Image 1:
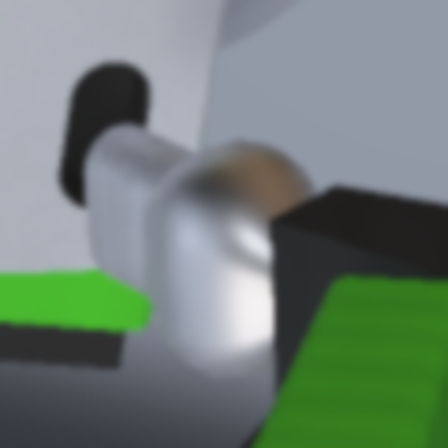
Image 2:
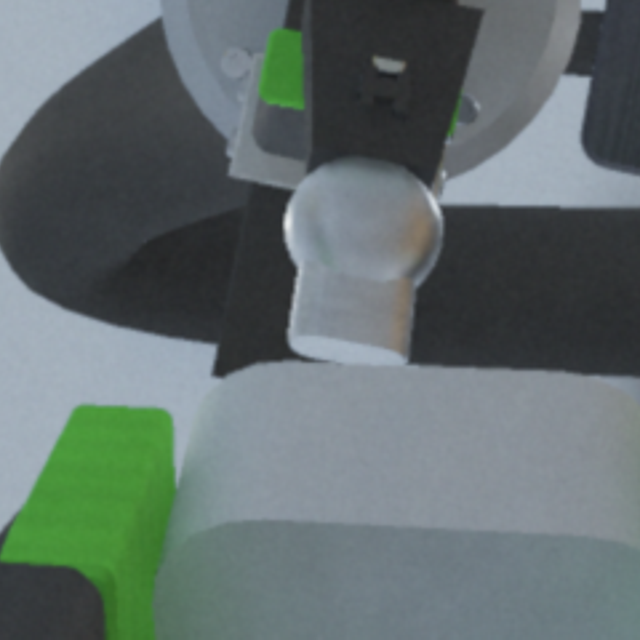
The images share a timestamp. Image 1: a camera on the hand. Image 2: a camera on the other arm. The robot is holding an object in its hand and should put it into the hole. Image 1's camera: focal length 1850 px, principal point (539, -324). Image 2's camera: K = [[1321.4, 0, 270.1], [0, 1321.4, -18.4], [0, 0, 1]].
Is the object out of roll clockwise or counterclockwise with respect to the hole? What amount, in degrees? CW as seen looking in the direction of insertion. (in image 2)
12 degrees counterclockwise
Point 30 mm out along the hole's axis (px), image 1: (187, 357)
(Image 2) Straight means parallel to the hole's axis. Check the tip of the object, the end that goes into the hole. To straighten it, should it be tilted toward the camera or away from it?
Toward the camera
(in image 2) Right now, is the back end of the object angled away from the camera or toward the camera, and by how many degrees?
Toward the camera, 29 degrees
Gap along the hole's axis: 12 mm
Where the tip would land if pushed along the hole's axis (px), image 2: (339, 449)
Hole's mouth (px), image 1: (105, 135)
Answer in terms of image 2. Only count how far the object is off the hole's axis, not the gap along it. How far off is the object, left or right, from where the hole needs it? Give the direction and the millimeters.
1 mm right
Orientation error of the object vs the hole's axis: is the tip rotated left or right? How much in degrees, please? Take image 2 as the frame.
2 degrees left
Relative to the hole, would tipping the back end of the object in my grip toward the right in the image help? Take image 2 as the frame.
No
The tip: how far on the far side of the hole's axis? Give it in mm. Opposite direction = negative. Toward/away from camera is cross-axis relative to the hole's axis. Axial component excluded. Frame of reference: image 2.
1
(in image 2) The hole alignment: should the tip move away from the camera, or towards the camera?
Towards
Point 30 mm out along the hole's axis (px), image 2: (350, 221)
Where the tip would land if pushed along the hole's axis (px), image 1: (90, 125)
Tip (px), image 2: (347, 353)
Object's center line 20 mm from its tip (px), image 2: (373, 149)
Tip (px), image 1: (116, 197)
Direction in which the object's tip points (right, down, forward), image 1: [-0.77, -0.14, 0.62]
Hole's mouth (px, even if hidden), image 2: (328, 436)
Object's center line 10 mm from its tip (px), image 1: (219, 248)
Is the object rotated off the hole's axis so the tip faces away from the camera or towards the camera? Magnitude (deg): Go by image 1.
9 degrees towards
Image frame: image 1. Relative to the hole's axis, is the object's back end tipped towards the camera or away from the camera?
Away
